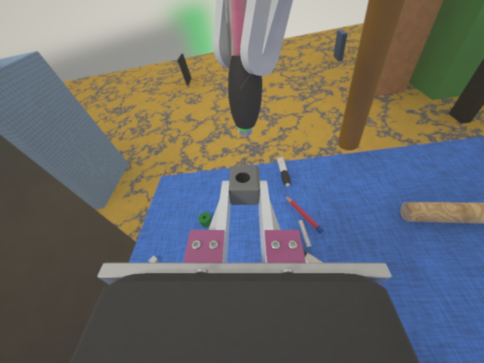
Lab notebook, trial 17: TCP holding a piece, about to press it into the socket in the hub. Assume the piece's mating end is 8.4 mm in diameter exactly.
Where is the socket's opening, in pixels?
(242,177)
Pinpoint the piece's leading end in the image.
(245,132)
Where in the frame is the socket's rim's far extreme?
(242,172)
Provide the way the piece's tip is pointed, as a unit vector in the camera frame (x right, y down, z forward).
[0.01, 0.70, 0.72]
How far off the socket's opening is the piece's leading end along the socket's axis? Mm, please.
21.5 mm
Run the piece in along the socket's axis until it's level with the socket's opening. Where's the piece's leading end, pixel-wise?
(245,159)
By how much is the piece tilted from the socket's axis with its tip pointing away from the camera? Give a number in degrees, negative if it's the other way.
0
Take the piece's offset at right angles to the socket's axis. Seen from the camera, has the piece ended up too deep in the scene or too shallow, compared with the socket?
Too deep
